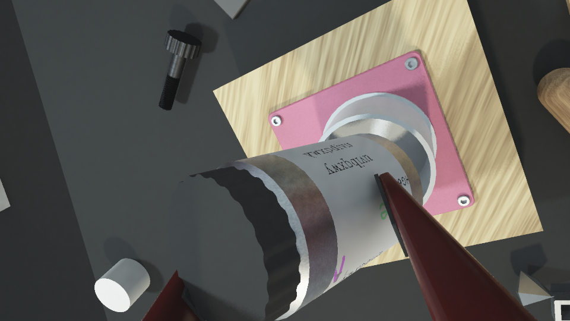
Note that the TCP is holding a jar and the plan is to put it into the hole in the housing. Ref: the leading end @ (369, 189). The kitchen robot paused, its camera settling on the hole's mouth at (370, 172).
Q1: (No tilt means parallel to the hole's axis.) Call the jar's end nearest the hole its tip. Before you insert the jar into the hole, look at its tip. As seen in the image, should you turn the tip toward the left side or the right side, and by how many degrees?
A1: The left side, 27.3 degrees

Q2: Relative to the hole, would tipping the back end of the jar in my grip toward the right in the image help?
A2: Yes

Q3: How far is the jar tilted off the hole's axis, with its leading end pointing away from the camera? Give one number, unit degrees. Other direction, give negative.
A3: 4.4

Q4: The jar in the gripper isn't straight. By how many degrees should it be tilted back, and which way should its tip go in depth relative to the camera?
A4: 4.4°, tip toward the camera

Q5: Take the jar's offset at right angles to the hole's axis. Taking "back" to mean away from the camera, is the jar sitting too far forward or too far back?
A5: too far back

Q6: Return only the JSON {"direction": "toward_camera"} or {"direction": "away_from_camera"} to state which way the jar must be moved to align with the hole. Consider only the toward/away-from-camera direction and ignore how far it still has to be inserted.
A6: {"direction": "toward_camera"}

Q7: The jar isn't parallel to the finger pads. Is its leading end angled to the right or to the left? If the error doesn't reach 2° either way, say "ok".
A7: right

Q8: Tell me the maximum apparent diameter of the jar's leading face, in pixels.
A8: 106 px

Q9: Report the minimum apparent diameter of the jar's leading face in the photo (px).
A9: 87 px

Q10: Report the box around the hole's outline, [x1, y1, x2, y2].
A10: [316, 118, 430, 221]

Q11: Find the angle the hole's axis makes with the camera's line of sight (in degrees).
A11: 24.7°

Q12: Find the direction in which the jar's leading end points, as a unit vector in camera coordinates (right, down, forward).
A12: [0.69, -0.17, 0.70]

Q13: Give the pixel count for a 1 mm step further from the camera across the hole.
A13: 1.9

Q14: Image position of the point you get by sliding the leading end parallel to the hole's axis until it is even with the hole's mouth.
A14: (372, 177)

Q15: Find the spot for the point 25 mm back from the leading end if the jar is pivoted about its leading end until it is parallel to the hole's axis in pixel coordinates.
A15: (363, 217)

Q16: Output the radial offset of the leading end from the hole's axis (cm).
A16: 0.27 cm

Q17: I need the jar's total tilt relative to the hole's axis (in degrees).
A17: 27.7°
